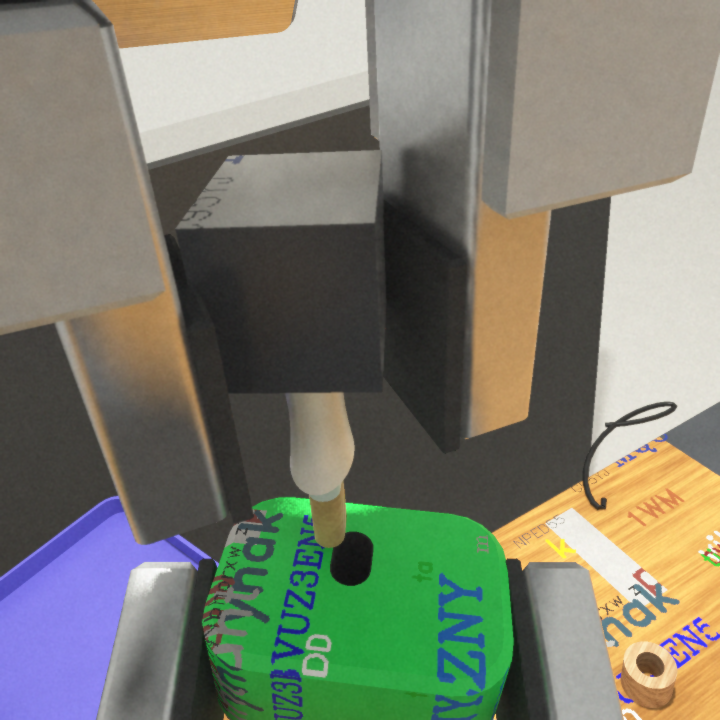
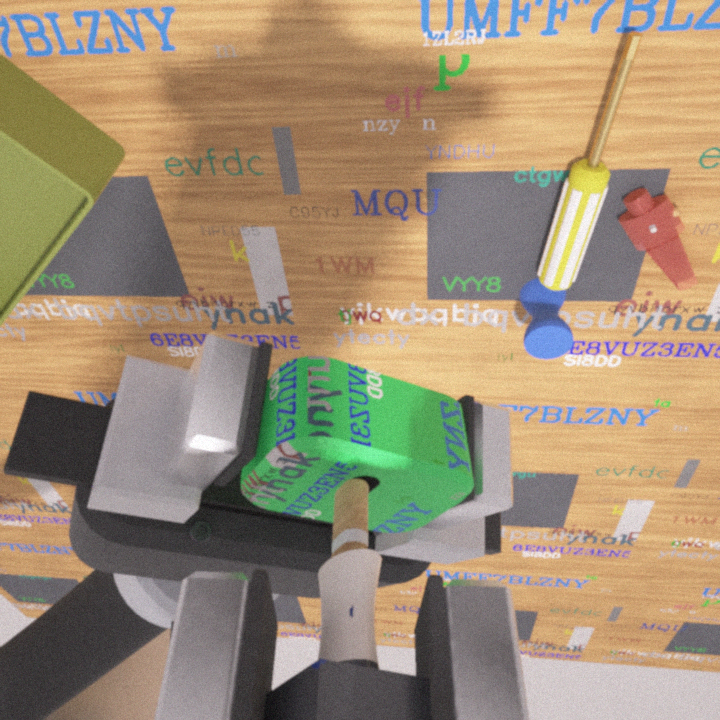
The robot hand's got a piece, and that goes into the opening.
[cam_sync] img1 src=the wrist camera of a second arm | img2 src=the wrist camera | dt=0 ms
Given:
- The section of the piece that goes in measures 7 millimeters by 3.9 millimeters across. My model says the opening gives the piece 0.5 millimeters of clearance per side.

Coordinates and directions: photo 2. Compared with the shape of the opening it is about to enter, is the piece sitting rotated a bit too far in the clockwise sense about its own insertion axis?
No
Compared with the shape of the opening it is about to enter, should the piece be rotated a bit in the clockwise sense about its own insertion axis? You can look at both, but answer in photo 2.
Yes
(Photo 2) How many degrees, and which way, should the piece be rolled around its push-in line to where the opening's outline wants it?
3° clockwise.
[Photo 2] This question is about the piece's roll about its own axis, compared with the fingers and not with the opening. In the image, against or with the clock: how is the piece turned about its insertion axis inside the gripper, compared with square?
with the clock
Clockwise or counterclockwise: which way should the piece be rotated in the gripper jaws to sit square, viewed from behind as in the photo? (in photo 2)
Counterclockwise
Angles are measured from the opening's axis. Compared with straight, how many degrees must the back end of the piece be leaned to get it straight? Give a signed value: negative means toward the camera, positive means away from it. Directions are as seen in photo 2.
+4°
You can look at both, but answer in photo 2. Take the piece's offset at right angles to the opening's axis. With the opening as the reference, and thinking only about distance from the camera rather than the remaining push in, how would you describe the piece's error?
Closer to the camera than the target
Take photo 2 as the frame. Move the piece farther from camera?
Yes
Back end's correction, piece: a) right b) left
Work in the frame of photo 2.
a
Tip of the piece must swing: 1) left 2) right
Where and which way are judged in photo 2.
1
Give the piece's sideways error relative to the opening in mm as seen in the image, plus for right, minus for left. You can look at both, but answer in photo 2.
-1 mm
